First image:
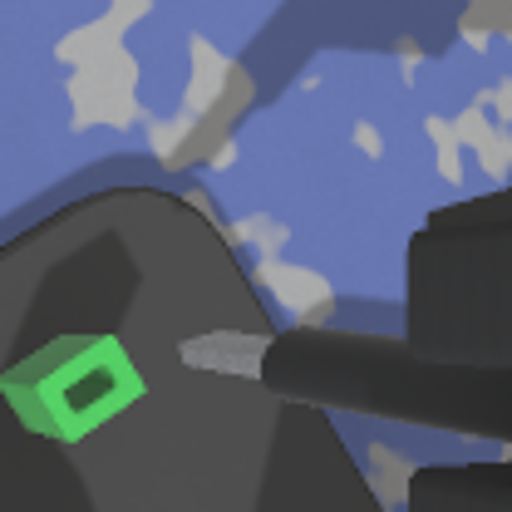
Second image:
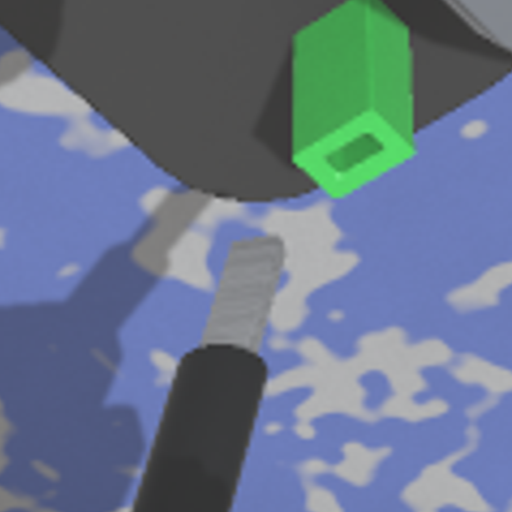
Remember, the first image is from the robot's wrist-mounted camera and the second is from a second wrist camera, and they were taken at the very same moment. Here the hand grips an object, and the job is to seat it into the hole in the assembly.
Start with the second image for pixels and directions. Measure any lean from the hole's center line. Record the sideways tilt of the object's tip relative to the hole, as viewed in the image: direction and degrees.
Right, 10°
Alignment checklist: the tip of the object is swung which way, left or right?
right
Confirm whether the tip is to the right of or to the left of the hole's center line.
Left
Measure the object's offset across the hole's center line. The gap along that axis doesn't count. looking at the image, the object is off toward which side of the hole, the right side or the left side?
the left side
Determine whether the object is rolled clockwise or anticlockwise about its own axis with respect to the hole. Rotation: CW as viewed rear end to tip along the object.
Clockwise
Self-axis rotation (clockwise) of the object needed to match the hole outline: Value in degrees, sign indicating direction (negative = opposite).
-19
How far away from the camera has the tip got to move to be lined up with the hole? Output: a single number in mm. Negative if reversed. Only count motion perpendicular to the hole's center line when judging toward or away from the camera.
-4.7
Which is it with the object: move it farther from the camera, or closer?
Move it closer to the camera, 4.7 mm.
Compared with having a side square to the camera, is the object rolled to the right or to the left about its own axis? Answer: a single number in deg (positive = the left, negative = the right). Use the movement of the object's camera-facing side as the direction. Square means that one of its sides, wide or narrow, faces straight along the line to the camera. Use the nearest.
33
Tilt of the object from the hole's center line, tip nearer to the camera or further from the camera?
Further
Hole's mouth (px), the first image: (91, 388)
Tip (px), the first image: (202, 347)
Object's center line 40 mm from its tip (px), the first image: (500, 394)
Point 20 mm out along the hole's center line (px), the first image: (161, 398)
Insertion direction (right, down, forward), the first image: [-0.53, 0.01, 0.85]
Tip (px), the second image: (259, 246)
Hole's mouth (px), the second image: (353, 155)
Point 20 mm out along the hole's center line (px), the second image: (356, 320)
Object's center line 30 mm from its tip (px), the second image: (184, 499)
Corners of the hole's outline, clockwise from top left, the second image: (322, 160), (367, 133), (384, 150), (339, 177)
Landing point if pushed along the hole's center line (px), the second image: (260, 195)
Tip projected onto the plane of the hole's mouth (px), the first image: (178, 346)
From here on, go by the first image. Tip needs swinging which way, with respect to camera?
Away from the camera.
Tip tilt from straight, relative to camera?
10° toward the camera.
